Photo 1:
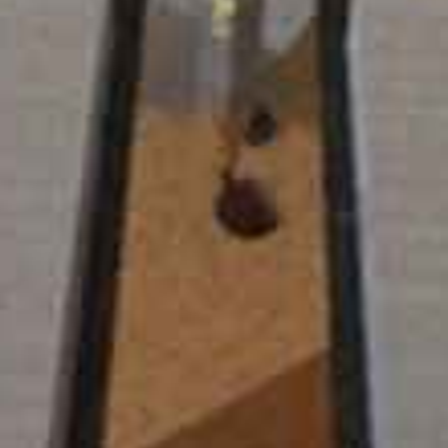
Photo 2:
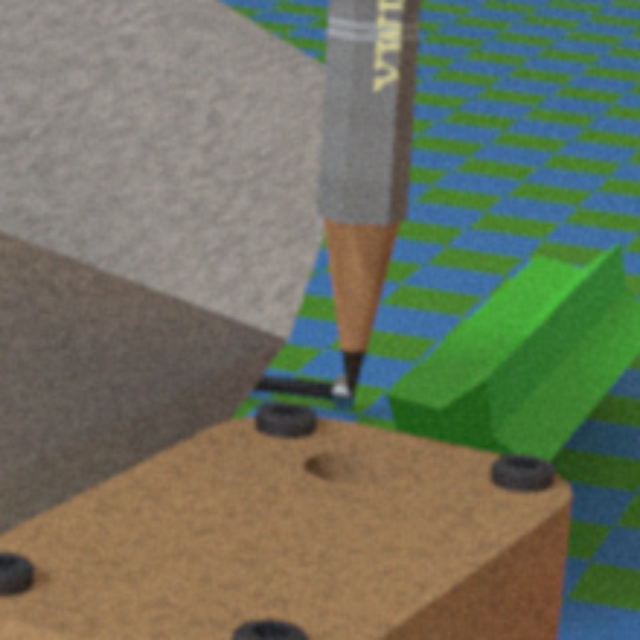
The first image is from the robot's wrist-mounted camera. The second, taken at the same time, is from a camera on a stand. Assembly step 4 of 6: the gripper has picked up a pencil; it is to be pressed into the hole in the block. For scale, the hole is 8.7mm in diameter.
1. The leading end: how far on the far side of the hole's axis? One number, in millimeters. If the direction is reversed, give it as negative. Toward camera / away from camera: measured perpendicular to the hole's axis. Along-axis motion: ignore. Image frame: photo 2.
-4.0
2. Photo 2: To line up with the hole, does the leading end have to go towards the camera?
no
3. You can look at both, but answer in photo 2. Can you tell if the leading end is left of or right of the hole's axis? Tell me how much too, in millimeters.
left, 0.6 mm
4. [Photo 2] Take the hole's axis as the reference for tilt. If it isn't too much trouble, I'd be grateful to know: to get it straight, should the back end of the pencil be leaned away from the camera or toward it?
Toward
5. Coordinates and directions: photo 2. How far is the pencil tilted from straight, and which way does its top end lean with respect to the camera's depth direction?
4 degrees, top end away from the camera
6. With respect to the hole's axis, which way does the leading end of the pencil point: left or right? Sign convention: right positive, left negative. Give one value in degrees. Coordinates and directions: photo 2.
+1
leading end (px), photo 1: (226, 185)
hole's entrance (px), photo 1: (250, 207)
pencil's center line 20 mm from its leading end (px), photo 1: (229, 58)
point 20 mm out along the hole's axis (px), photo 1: (251, 97)
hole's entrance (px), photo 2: (351, 467)
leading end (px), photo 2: (351, 391)
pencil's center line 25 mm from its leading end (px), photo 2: (369, 105)
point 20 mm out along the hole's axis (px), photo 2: (371, 248)
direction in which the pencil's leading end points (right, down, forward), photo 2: [-0.07, 0.99, 0.08]
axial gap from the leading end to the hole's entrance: 8.2 mm
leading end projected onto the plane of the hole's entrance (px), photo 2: (343, 482)
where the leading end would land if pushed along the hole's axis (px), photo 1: (226, 228)
